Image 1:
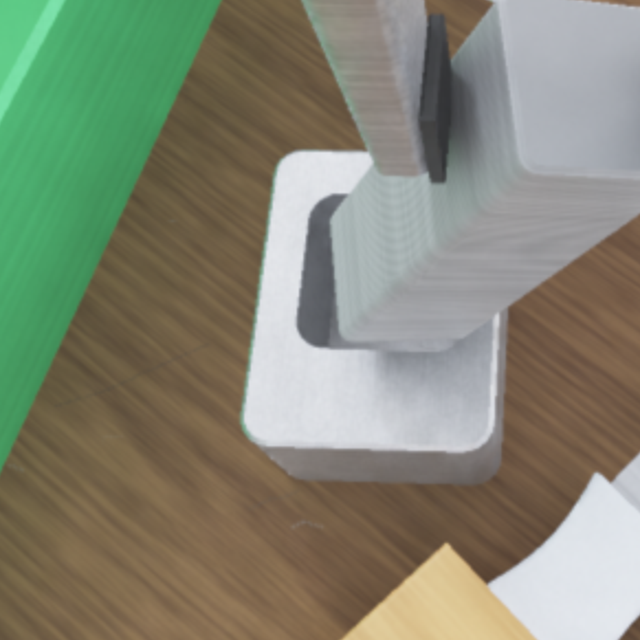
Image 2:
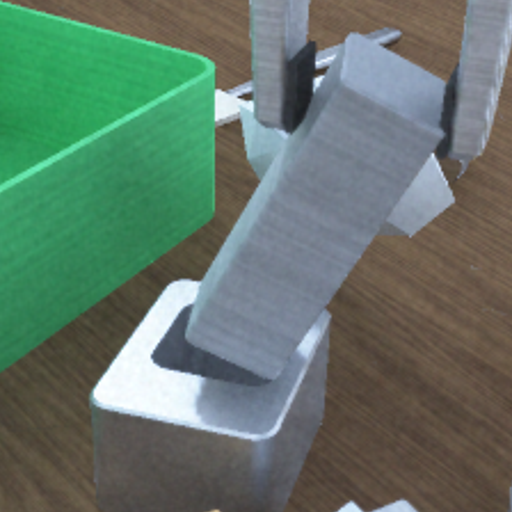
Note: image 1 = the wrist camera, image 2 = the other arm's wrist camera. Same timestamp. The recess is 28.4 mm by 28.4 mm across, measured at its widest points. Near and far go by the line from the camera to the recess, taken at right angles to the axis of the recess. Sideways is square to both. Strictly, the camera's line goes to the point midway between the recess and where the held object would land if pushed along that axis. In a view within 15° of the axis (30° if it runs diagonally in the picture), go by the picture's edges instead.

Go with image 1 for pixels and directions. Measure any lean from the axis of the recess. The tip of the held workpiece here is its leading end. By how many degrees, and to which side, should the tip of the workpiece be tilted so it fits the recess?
23.2° to the right
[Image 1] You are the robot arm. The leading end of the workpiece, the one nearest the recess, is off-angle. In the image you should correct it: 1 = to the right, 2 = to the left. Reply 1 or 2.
1
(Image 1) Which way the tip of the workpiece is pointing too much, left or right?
It points too much to the left.
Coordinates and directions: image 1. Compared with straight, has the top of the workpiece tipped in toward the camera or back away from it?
It has tipped 10.9 degrees in toward the camera.
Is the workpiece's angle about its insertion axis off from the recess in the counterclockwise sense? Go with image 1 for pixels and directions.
Yes.
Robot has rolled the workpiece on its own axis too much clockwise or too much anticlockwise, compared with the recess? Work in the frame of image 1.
anticlockwise
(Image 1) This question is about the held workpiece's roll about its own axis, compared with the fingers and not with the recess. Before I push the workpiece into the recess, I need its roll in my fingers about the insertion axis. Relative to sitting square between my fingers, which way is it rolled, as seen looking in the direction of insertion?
Counterclockwise
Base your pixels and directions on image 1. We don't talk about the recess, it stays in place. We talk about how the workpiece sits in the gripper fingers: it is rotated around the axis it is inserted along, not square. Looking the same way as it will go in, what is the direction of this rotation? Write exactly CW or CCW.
CCW
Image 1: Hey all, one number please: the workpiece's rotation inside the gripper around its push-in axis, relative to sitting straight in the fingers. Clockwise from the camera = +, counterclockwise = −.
-10.4°
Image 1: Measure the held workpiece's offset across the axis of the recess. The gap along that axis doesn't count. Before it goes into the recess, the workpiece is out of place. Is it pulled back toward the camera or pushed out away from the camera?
Pulled back
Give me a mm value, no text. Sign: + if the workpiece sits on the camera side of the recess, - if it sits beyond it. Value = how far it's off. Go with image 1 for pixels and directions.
4.3
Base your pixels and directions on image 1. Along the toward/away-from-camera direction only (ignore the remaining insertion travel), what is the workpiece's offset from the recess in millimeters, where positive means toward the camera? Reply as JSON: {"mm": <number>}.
{"mm": 4.3}
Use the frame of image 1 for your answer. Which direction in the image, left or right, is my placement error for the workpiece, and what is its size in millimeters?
Right, 1.7 mm
